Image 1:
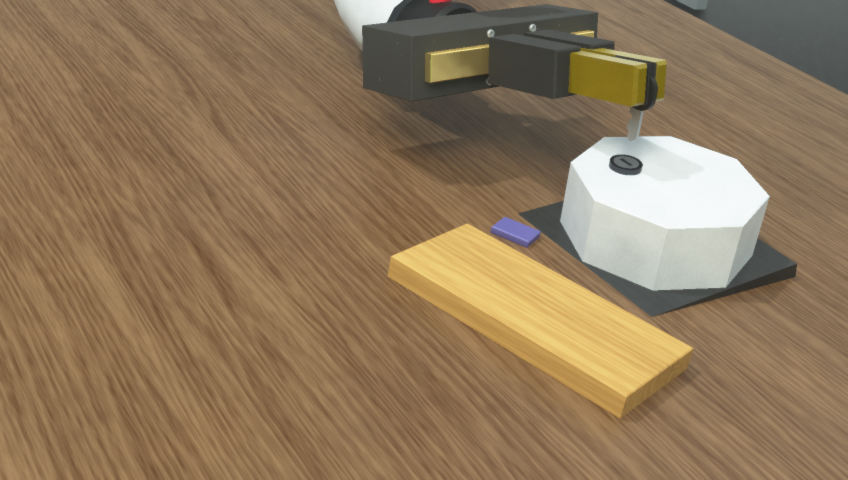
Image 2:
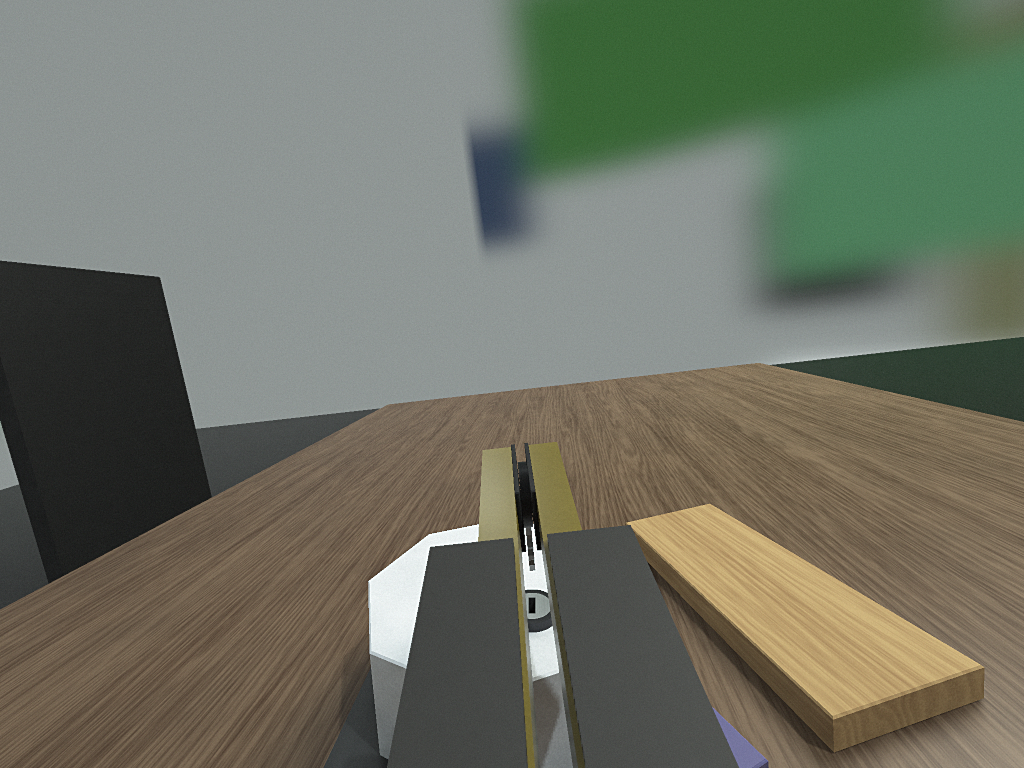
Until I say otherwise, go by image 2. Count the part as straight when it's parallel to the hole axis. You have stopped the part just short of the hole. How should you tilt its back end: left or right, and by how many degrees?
Right, 2.8°
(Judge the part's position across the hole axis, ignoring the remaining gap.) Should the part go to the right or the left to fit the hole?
It should go to the left.
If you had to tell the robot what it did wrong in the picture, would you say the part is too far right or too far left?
I'd say it's too far right.
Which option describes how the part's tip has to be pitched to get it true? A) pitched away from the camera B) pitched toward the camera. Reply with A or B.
B
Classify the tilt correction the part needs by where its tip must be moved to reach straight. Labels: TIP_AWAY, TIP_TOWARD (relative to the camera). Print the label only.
TIP_TOWARD
